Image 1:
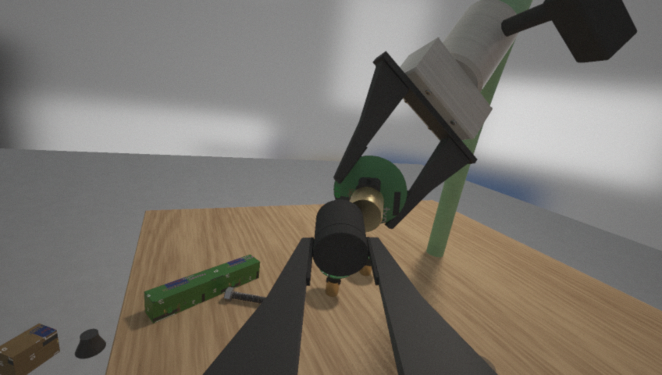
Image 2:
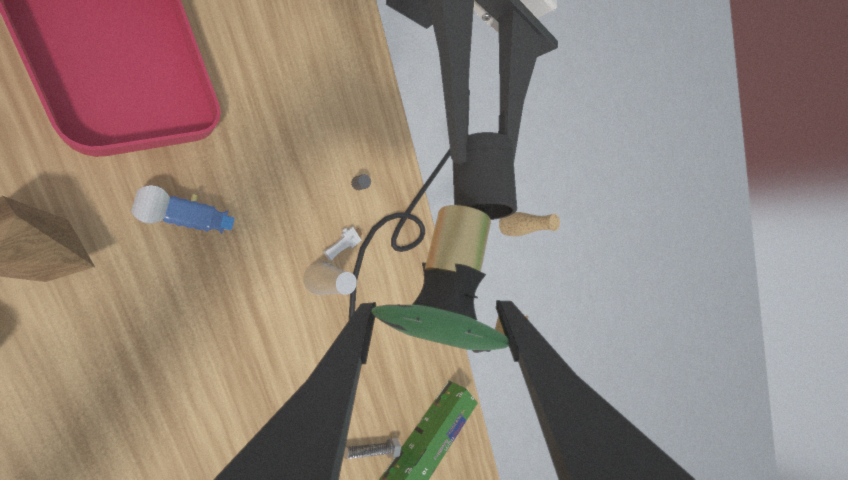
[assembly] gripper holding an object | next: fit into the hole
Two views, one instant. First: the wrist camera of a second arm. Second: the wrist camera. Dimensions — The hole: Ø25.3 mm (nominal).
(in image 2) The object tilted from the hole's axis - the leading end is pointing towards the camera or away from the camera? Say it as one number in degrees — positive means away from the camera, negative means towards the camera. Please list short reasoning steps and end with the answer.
If it were straight, the object would be seen about 74° from end-on
It's seen about 71° from end-on
Its back end leans 74 - 71 = 3° towards the camera, so its leading end points away from the camera
So: 3

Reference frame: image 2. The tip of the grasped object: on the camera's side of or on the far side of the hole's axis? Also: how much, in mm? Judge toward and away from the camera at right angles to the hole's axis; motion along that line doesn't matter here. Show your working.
Image 2: leading end at (464, 215), hole at (485, 212)
Image 1: leading end at (363, 216), hole at (339, 219)
Let g be the gap along the axis, d the offset away from image 2's camera, and s the offset to the right in image 2
s ≈ -9.3 mm
In image 2 it looks 0.6 mm out along the axis: 0.96 g + 0.29 d + 0.01 s = 0.6
In image 1 it looks 15.2 mm across the axis (right is positive): -0.82 d - 0.57 s = 15.2
Solving: g = 4.4 mm, d = -12.1 mm
So: Camera's side, 12.1 mm

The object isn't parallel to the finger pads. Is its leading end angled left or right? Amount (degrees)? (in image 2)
Right, 14 deg

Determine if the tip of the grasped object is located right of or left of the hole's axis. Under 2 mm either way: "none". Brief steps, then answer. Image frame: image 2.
Leading end at (464, 215), hole at (485, 212)
Gap along the axis ≈ 4.3 mm
Pushed straight in, it lands at (464, 205)
Its miss has a component of 20.6 px left
Scale that way ≈ 2.21 px/mm
Offset = 20.6 / 2.21 = 9.3 mm
So: Left
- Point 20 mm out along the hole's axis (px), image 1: (338, 203)
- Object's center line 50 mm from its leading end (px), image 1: (369, 191)
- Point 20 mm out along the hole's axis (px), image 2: (487, 254)
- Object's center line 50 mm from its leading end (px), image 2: (439, 328)
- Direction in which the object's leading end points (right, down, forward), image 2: [0.23, -0.94, 0.24]
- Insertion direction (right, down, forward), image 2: [-0.02, -0.97, 0.22]
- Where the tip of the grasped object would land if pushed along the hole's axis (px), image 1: (364, 220)

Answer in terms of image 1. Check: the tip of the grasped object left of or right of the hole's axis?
Right

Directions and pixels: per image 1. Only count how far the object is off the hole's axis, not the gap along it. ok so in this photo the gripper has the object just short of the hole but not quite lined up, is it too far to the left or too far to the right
too far to the right
